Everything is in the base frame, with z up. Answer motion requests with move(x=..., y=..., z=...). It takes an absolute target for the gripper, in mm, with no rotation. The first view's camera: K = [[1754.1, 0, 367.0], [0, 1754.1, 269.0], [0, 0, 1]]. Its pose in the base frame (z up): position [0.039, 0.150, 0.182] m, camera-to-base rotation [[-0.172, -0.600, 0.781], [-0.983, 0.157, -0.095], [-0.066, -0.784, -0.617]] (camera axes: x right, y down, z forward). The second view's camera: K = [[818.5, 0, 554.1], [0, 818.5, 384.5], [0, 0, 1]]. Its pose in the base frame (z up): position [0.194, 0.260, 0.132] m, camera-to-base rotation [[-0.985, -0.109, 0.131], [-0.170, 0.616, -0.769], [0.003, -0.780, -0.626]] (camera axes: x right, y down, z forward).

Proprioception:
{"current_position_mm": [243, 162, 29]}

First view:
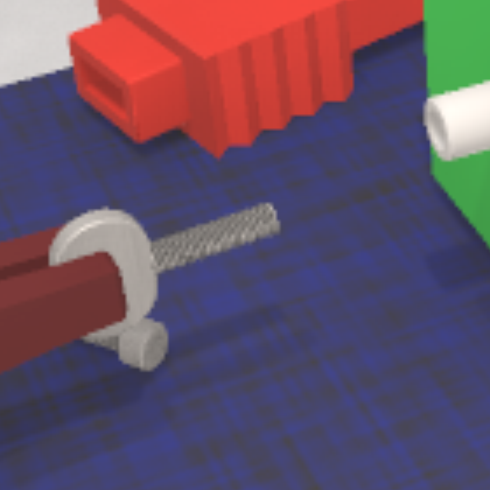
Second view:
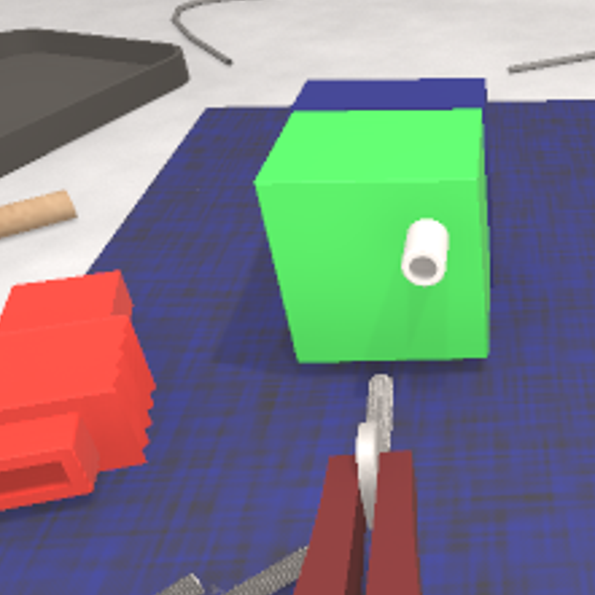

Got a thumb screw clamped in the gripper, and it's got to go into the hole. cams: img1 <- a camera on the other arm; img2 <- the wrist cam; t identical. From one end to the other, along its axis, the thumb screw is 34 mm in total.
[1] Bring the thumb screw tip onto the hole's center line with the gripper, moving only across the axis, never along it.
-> move(x=235, y=160, z=42)

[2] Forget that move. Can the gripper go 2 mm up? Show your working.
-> Now at [243, 162, 29]
Move by [0, 0, 2]
x: 243 + 0 = 243
y: 162 + 0 = 162
z: 29 + 2 = 31
So: move(x=243, y=162, z=31)
